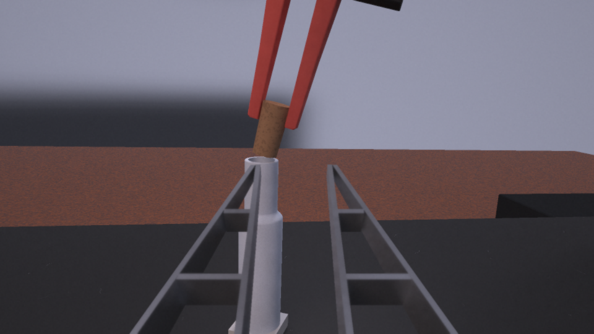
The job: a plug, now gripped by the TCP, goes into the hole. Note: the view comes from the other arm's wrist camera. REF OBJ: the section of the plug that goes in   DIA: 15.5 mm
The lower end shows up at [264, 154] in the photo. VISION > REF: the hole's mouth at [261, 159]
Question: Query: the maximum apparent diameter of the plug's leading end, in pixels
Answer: 25 px
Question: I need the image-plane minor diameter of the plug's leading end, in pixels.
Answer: 6 px
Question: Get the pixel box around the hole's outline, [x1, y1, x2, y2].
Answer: [248, 157, 275, 162]
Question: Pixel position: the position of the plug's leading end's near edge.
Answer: [264, 156]
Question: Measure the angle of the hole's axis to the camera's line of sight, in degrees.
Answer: 79°
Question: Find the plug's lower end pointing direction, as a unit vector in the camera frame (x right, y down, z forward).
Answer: [-0.26, 0.94, 0.24]
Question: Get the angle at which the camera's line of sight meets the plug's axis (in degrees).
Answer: 77°
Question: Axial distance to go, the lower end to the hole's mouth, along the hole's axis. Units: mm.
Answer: 4 mm
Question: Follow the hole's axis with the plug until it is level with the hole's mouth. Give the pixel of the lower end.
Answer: [264, 160]
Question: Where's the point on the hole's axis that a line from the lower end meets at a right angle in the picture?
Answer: [261, 152]
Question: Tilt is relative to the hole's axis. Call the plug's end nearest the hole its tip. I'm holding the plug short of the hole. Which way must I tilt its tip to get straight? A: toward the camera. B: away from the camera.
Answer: A
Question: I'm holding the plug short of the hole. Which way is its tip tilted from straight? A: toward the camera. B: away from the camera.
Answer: B
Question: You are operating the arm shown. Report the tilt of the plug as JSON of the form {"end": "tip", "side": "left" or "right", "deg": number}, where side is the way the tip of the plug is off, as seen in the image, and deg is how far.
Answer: {"end": "tip", "side": "left", "deg": 13}
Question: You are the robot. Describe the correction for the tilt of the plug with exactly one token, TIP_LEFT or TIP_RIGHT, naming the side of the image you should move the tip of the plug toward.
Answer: TIP_RIGHT
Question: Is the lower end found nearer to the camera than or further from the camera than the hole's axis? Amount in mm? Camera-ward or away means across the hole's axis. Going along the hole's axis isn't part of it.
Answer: Hard to tell from this view: somewhere between 13 mm nearer and 1 mm further. I'd look again from closer, or from another side.
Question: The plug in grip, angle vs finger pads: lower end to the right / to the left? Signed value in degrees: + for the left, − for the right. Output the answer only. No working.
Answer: 0
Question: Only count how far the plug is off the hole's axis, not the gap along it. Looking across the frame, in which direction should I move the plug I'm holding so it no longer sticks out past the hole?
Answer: To the left.
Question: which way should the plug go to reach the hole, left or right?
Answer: left
